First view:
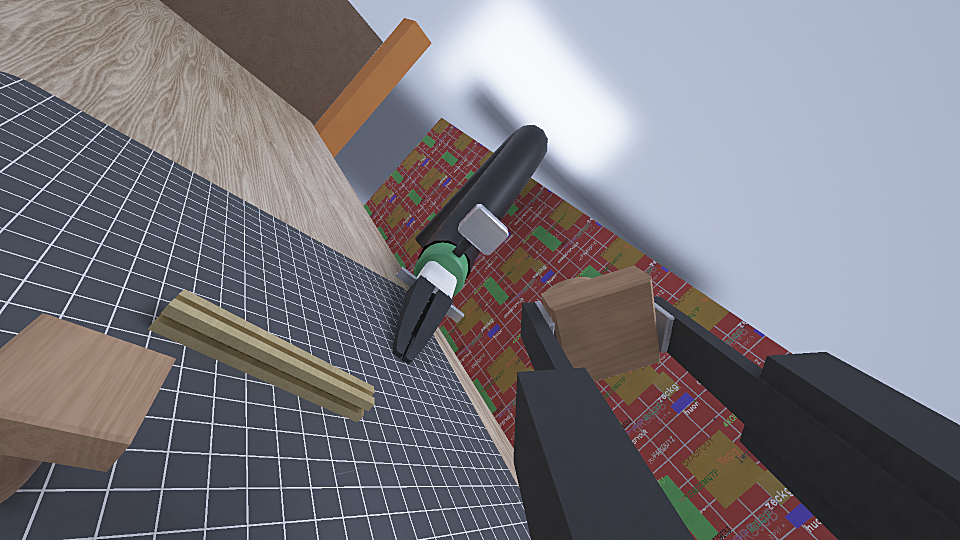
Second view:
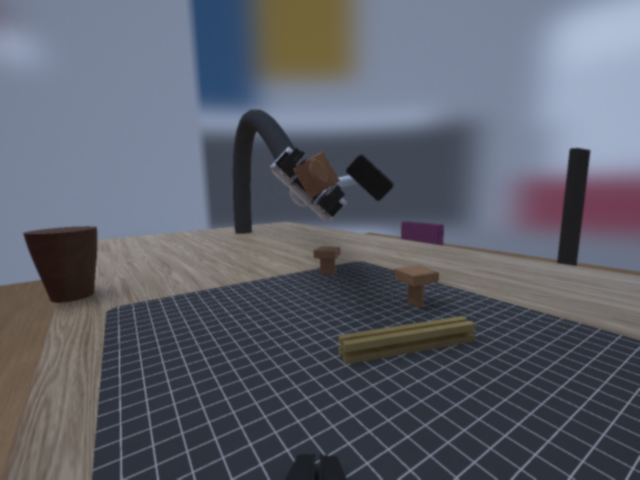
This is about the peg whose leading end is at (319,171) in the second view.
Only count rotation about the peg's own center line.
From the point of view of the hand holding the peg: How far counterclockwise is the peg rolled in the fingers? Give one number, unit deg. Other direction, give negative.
16
